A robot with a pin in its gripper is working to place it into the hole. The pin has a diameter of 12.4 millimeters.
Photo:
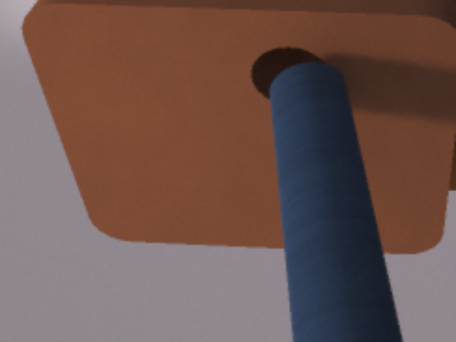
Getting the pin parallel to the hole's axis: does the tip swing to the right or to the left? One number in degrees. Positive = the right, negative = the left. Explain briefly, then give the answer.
Tip at (307, 84)
30 mm back along its center line: (334, 255)
If it were straight, that would be at (279, 253)
The difference has a component of 54.6 px to the right
At about 7.9 px/mm, that's 54.6 / 7.9 = 6.9 mm
Its rear end leans asin(6.9 / 30) = 13° that way, so its tip points to the left
Answer: 13
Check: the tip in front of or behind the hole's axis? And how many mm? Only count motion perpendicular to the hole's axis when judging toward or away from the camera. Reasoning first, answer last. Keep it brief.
Tip at (307, 84), hole at (291, 77)
Gap along the axis ≈ 1.5 mm
Pushed straight in, it lands at (308, 77)
Its miss has a component of 3.1 px toward the viewer
Scale that way ≈ 4.4 px/mm
Offset = 3.1 / 4.4 = 0.7 mm
Answer: in front, 0.7 mm
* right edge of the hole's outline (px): (331, 84)
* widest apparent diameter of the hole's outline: 81 px
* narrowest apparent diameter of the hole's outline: 58 px
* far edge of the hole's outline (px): (286, 105)
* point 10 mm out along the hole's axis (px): (282, 123)
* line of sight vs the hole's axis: 45°
